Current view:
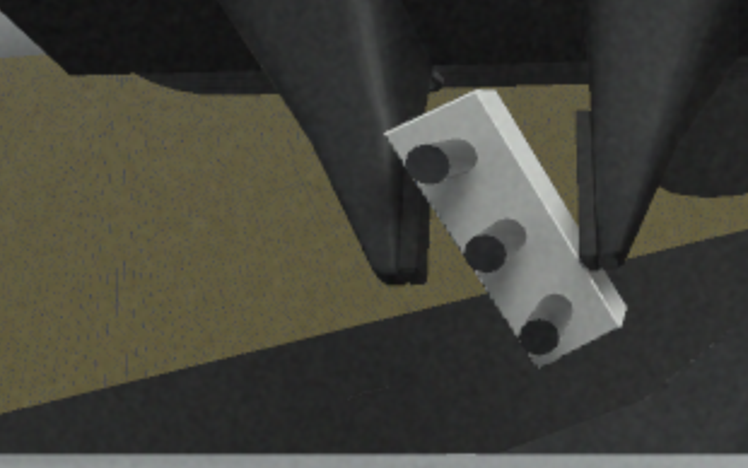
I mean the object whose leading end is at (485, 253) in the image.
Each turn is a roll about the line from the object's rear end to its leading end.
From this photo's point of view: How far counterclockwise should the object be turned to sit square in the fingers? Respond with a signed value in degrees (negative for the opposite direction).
-23
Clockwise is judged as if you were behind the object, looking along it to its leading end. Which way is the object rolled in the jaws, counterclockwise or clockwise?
clockwise
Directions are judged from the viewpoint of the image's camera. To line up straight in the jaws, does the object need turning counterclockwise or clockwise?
clockwise
